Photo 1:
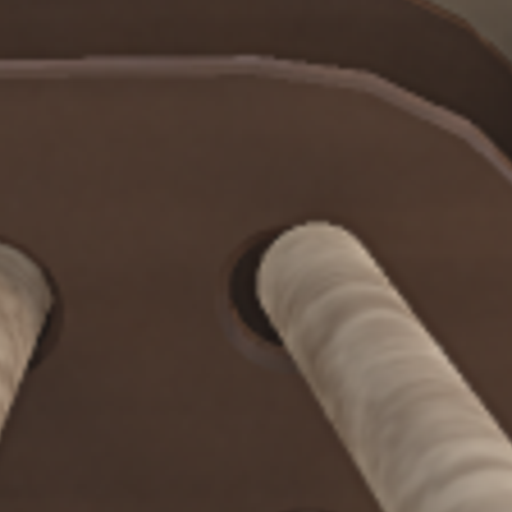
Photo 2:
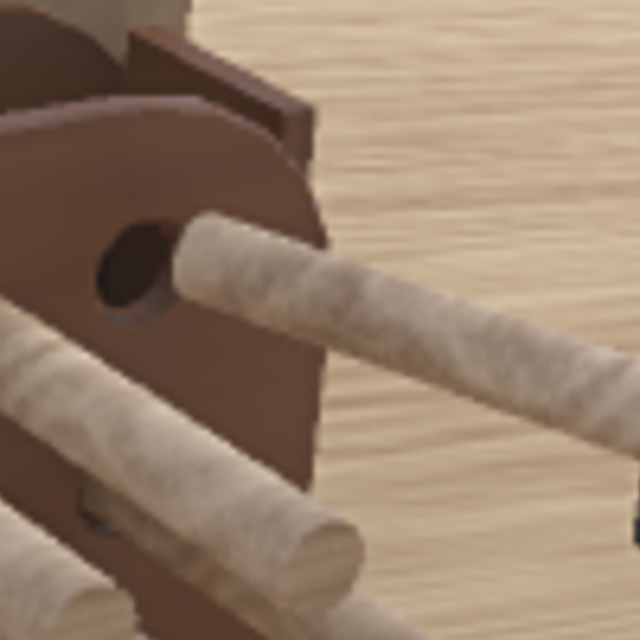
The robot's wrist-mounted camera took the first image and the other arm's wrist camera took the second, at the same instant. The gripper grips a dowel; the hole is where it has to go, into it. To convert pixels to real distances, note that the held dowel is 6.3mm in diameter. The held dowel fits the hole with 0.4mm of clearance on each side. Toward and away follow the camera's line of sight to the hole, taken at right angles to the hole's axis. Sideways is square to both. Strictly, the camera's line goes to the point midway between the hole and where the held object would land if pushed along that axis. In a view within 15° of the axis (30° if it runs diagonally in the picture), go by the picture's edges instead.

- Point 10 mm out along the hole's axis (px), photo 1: [280, 367]
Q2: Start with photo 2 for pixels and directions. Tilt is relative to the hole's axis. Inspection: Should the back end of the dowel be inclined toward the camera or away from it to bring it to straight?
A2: The back end should be inclined 11° toward the camera.
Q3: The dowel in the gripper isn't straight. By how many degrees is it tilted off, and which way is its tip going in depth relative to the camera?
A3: 11°, tip toward the camera
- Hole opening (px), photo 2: [143, 272]
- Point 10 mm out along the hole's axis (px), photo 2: [227, 323]
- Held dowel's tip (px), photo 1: [315, 281]
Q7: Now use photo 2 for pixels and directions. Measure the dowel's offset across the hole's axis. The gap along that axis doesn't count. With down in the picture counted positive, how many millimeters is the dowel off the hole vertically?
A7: -3.1 mm
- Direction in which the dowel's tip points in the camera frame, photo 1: [-0.30, -0.47, 0.83]
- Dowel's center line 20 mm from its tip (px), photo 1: [400, 408]
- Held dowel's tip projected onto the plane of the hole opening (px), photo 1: [319, 255]
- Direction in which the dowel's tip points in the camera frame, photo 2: [-0.83, -0.28, 0.49]
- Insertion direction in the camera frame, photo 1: [-0.06, -0.52, 0.85]
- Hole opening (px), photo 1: [290, 301]
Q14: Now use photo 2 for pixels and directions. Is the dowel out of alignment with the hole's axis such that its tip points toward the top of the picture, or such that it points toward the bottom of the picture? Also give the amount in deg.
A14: Down, 9°
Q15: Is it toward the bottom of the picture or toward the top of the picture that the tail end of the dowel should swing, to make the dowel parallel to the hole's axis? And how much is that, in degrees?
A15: Down, 9°
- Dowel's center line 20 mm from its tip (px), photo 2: [430, 336]
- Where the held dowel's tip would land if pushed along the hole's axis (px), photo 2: [166, 235]
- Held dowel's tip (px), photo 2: [201, 256]
